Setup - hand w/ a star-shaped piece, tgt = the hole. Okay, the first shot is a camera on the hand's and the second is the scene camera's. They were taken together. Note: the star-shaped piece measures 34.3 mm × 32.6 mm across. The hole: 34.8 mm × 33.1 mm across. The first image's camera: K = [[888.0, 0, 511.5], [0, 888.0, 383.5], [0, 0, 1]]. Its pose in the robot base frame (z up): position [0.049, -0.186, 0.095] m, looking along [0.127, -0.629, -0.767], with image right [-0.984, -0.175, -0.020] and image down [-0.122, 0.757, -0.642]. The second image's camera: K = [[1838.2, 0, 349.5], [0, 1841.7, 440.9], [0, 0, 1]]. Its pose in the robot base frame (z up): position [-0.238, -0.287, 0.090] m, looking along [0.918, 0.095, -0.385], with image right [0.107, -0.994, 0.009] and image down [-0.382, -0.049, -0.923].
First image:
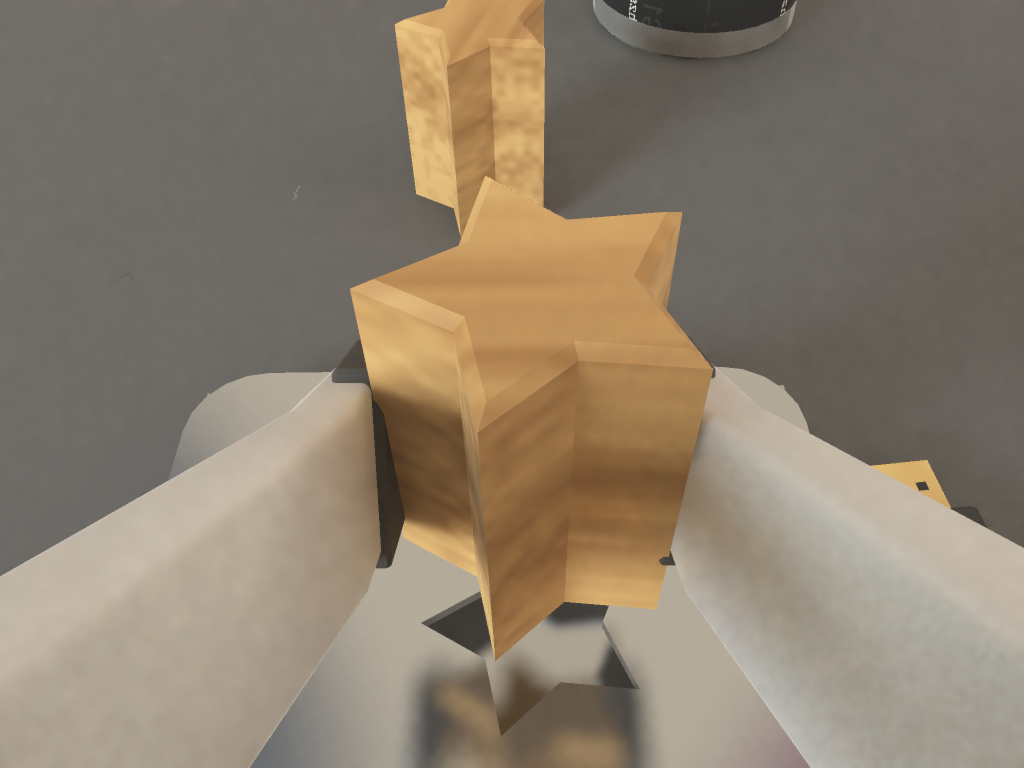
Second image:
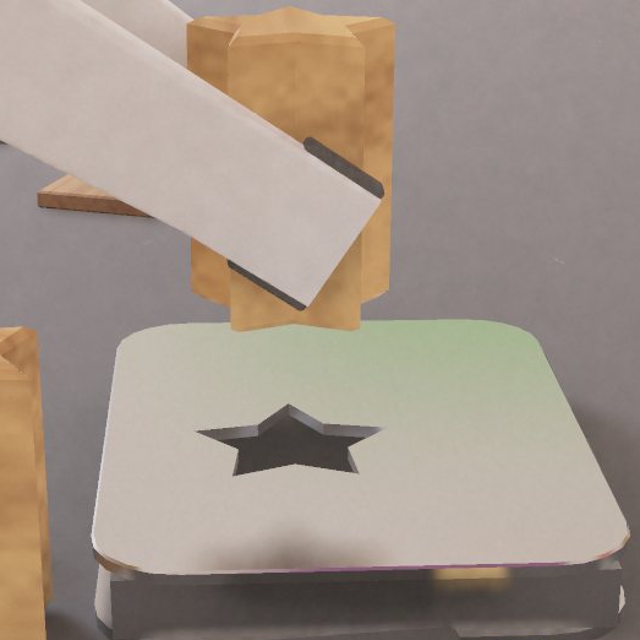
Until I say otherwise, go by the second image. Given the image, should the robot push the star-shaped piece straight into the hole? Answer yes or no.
Yes. It's lined up and straight, so guide it straight in.
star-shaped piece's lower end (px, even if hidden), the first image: (538, 541)
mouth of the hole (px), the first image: (538, 621)
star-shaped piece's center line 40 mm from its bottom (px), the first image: (540, 337)
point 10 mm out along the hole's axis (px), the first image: (538, 592)
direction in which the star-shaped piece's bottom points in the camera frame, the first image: [0.02, 0.65, 0.76]
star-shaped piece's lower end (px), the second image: (292, 307)
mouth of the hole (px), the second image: (292, 441)
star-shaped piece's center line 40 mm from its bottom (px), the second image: (292, 73)
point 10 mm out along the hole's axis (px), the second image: (292, 388)
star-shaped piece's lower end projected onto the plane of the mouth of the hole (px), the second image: (292, 441)
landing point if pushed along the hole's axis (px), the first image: (537, 621)
